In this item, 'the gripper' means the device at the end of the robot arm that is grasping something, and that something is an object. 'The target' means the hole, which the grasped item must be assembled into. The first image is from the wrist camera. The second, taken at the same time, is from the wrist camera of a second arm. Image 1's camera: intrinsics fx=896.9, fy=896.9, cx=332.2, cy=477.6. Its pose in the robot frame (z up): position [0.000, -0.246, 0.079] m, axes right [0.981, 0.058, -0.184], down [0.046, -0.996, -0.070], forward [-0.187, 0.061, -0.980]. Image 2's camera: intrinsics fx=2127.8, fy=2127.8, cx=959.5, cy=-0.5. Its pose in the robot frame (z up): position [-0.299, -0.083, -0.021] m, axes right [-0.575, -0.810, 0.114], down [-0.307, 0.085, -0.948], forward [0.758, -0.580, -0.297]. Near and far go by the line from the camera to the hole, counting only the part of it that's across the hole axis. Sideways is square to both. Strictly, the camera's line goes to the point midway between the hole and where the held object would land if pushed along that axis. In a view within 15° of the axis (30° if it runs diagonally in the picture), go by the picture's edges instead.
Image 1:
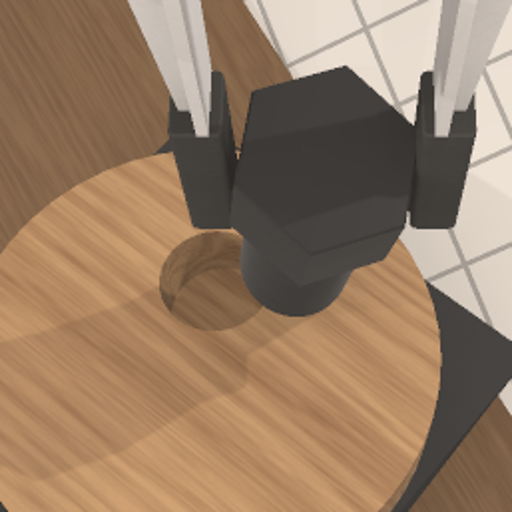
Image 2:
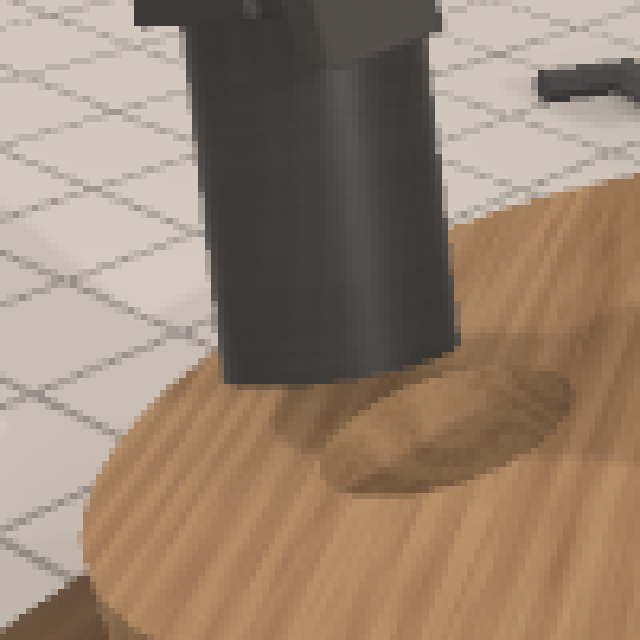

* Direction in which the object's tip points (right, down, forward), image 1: [-0.14, 0.08, 0.99]
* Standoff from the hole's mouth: 4.4 mm
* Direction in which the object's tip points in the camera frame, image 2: [0.10, 0.99, 0.05]

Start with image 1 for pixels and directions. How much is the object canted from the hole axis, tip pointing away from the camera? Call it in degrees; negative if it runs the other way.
14

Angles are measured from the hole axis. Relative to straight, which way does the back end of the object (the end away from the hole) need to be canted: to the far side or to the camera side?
Far side
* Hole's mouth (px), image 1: (215, 280)
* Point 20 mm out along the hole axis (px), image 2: (405, 280)
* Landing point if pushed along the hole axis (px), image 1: (295, 271)
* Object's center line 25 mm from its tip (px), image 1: (305, 231)
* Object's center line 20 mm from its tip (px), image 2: (325, 205)
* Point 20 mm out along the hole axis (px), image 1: (205, 240)
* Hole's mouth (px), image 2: (447, 427)
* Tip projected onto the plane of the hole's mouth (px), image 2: (352, 389)
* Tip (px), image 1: (294, 263)
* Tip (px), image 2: (342, 359)
